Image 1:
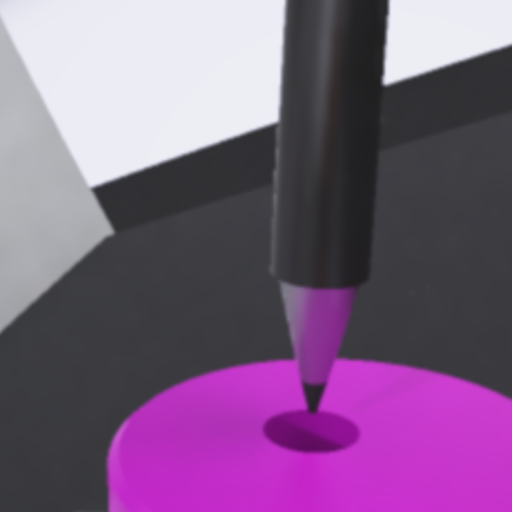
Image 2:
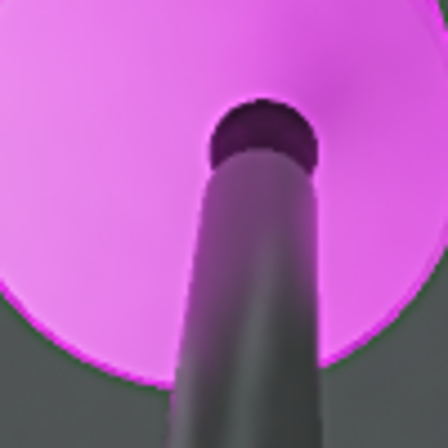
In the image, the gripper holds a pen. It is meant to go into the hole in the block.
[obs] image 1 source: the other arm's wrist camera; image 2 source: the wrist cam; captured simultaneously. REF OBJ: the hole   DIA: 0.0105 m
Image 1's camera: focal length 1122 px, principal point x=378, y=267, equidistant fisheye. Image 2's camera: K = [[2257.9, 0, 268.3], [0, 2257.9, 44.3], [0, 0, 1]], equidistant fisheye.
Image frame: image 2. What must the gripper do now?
It's lined up and straight, so push it straight in.
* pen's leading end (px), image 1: x=312, y=411
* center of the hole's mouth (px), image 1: x=311, y=430
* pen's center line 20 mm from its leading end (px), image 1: x=322, y=231
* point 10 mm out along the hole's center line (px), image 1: x=316, y=344
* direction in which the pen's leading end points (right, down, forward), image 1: [-0.07, 0.95, 0.31]
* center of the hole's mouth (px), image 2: x=263, y=152
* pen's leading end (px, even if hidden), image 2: x=263, y=159
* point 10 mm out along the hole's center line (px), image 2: x=261, y=181
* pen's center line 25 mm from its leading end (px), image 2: x=257, y=237
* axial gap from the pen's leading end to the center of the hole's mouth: 2.3 mm
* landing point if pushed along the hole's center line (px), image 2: x=263, y=152
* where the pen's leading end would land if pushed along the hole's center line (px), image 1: x=311, y=430
